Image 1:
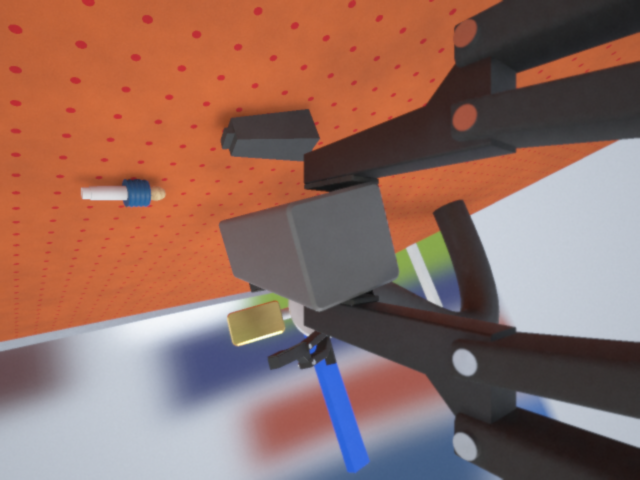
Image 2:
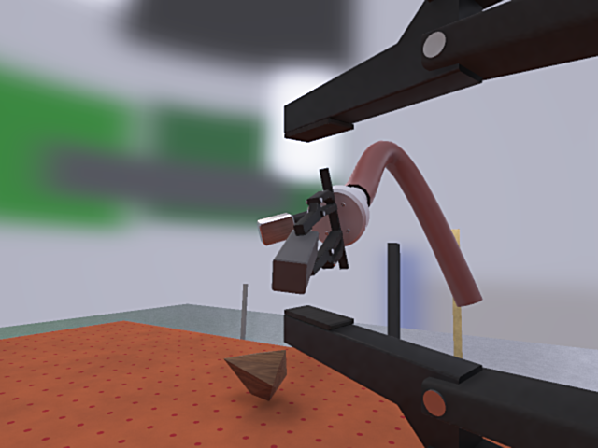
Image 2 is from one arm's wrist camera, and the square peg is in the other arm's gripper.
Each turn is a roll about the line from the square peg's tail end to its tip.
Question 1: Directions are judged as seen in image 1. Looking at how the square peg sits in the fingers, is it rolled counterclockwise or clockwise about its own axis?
counterclockwise
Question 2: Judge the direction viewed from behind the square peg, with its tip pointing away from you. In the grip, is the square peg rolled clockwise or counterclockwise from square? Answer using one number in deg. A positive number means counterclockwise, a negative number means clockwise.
16.3
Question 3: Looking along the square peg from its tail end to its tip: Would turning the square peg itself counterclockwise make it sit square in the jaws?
no
